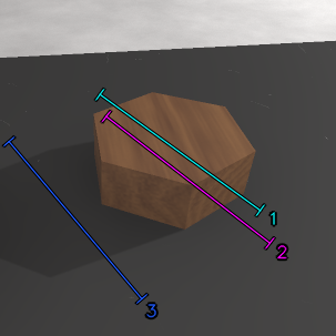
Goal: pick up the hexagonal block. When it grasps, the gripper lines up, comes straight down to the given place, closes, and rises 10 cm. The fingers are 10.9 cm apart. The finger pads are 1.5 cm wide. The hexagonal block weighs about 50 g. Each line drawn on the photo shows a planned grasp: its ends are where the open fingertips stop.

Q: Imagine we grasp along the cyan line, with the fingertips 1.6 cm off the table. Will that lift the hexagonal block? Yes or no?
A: Yes
